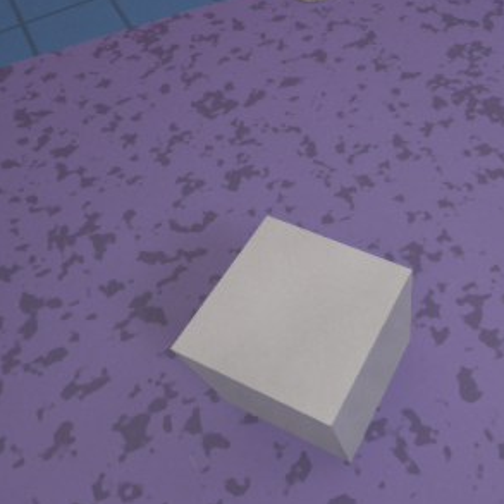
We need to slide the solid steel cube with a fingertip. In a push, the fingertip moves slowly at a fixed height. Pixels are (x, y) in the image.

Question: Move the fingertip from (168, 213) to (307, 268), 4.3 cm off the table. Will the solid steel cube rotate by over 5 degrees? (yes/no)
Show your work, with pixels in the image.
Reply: In the image, it goes mostly right.
The center of mass is at (310, 343). Projected to the push's height, it's at (300, 319).
The push's line passes above the center of mass.
Pushing right, above the center of mass, turns it clockwise.
Answer: yes
